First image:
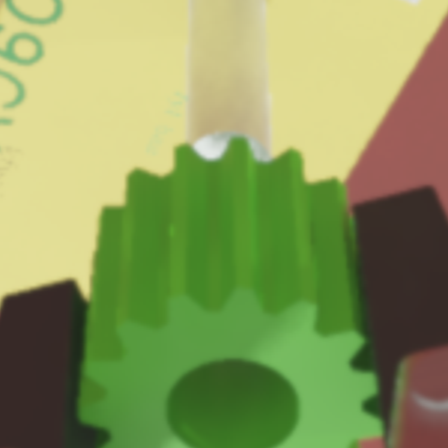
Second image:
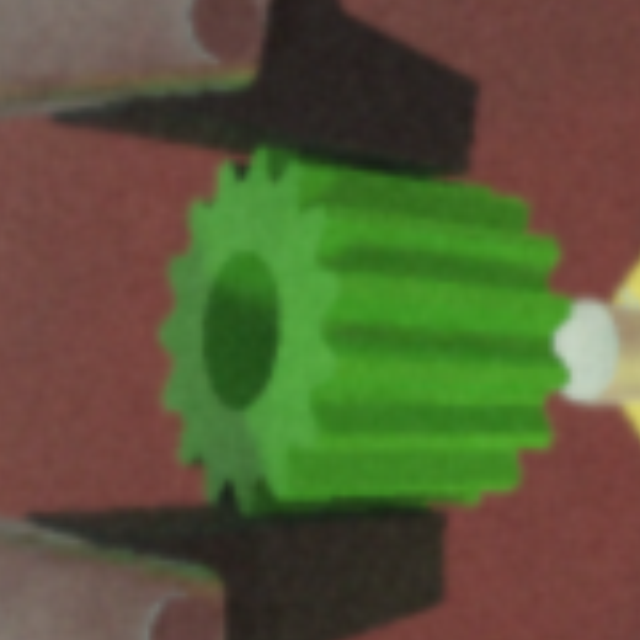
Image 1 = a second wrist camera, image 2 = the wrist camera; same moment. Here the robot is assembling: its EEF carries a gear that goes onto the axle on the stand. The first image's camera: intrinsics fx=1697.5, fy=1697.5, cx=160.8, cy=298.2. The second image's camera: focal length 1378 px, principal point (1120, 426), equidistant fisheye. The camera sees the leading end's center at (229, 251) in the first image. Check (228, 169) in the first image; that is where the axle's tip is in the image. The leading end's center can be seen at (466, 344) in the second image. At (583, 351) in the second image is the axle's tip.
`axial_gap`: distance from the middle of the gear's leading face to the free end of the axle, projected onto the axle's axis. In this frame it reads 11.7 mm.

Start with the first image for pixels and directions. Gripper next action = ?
It's lined up and straight, so slide it straight on.
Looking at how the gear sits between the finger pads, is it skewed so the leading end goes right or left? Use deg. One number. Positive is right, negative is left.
0
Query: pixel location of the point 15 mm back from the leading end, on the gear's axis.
(232, 375)
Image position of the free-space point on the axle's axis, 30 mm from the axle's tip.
(231, 406)
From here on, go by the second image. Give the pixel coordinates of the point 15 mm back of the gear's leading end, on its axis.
(289, 333)
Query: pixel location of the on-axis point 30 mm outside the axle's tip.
(244, 332)
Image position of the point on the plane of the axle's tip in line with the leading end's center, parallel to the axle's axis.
(583, 351)
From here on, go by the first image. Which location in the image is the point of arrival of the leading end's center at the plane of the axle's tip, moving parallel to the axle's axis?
(228, 169)
